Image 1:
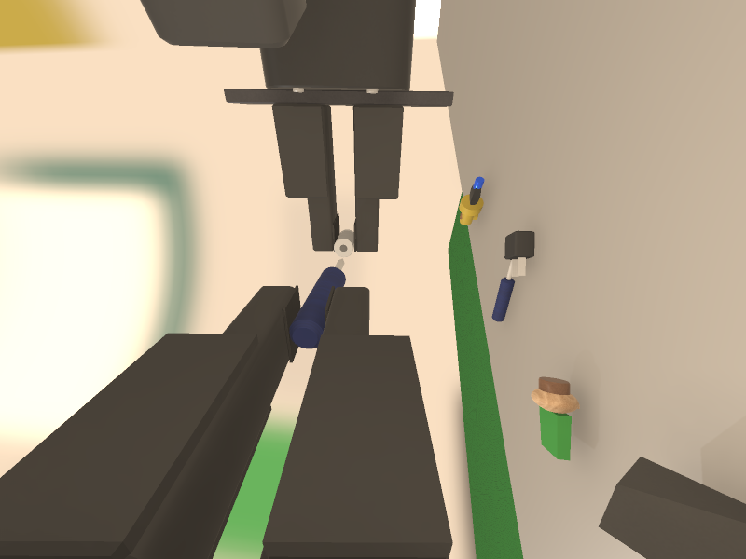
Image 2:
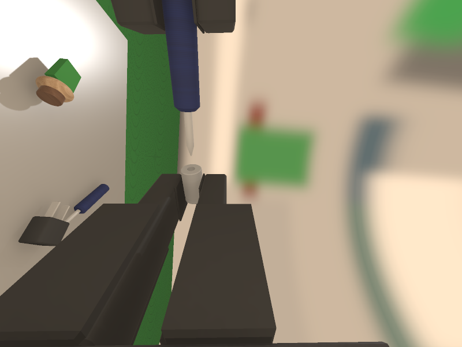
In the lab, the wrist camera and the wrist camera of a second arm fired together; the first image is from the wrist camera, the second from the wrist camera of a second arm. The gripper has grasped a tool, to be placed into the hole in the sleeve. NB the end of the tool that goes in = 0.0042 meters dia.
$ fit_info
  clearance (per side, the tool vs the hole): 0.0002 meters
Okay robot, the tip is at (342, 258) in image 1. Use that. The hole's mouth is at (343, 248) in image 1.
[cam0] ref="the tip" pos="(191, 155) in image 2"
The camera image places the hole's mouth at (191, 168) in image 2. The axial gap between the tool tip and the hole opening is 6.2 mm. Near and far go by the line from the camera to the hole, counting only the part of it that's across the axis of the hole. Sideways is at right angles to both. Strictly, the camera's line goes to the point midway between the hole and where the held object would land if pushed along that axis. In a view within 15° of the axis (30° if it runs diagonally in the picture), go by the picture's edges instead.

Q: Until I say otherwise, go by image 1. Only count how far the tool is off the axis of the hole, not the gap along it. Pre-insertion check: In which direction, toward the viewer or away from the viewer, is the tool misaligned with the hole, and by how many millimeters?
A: Away from the viewer, 4.3 mm
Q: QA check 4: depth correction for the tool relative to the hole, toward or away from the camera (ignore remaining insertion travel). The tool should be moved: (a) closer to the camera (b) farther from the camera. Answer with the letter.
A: a
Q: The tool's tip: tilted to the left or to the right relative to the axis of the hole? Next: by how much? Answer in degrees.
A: 2° right
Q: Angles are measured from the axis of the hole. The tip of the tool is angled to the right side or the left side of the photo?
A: It is angled to the right side.
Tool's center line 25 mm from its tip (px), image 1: (334, 276)
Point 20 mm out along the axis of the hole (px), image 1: (338, 259)
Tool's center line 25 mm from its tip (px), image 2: (187, 112)
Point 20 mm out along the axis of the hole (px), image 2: (186, 136)
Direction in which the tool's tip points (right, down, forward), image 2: [-0.06, 0.85, 0.53]
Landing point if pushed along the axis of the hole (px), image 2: (192, 164)
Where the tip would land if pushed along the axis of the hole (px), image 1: (344, 255)
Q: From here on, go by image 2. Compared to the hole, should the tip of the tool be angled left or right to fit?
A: Right.
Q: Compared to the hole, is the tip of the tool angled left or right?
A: Left.
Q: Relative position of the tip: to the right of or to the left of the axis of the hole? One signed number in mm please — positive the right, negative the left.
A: +1.0
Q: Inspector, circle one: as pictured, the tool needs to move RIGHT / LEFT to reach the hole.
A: Left
